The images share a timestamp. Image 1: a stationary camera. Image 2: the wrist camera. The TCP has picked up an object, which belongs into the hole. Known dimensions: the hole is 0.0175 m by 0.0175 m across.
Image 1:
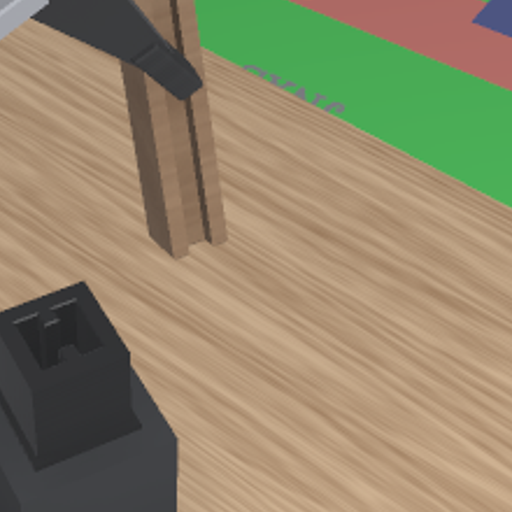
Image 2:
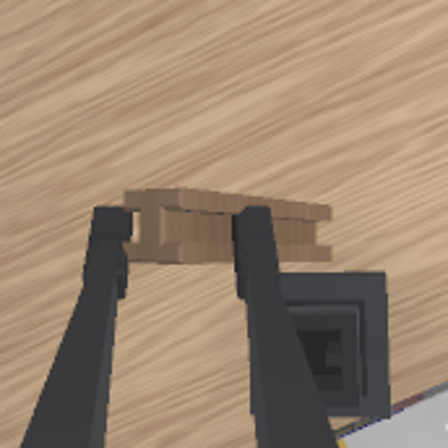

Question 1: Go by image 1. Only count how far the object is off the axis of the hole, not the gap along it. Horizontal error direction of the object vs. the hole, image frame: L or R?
R
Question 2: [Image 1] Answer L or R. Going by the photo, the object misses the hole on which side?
R
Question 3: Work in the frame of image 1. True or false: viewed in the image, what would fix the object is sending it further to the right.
False
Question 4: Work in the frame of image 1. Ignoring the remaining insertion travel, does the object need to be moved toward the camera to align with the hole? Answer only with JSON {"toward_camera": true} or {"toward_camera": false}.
{"toward_camera": true}
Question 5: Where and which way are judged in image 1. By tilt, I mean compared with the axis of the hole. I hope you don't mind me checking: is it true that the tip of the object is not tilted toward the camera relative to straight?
No
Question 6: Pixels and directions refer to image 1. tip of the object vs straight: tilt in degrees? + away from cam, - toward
-19°
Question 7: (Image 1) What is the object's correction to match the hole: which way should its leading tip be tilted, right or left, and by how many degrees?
Left, 8 degrees
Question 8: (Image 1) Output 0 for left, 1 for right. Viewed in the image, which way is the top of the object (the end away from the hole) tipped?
0
